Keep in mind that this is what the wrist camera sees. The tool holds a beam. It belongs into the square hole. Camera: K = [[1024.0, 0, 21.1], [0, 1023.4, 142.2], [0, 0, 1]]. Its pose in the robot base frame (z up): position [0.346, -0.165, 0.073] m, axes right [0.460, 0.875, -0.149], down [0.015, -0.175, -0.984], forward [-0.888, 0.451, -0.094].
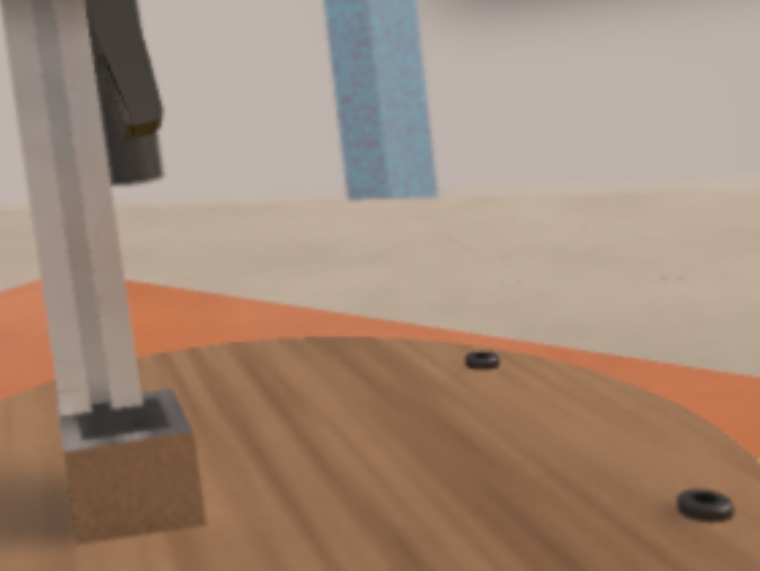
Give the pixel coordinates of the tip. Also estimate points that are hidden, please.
(100, 398)
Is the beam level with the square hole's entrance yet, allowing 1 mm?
Yes
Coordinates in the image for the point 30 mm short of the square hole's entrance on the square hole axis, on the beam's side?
(85, 172)
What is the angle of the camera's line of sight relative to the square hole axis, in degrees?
69
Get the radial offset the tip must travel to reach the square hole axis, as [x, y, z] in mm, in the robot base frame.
[6.5, -1.2, 0.0]
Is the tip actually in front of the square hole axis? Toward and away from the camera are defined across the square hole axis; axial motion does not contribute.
No
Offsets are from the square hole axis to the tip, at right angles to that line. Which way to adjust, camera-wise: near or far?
Near.
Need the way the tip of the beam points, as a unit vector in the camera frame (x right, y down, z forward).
[0.15, 0.99, 0.03]
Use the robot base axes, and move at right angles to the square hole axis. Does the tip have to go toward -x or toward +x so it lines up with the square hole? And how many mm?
6.5 mm +x
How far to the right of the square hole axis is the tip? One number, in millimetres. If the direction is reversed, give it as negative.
-2.2
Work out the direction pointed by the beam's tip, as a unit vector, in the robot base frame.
[0.06, -0.03, -1.00]
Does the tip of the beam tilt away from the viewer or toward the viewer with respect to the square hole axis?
Toward
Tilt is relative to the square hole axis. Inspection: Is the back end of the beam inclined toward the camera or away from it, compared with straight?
The back end is inclined 4° away from the camera.
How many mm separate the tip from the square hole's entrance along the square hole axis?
0.5 mm
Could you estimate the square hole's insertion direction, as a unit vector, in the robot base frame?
[0.00, 0.00, -1.00]
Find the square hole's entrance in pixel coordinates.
(121, 417)
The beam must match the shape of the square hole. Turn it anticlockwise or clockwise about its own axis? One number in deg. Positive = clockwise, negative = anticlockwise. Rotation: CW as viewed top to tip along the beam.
-2
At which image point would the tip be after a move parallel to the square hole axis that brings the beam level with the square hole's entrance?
(100, 401)
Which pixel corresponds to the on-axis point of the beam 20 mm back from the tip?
(77, 241)
